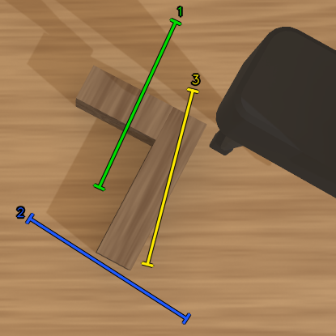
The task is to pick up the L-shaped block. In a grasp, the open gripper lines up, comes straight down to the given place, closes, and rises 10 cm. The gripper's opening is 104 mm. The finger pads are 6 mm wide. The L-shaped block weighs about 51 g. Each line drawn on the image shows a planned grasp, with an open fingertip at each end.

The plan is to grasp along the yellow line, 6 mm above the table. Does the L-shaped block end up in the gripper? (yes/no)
no
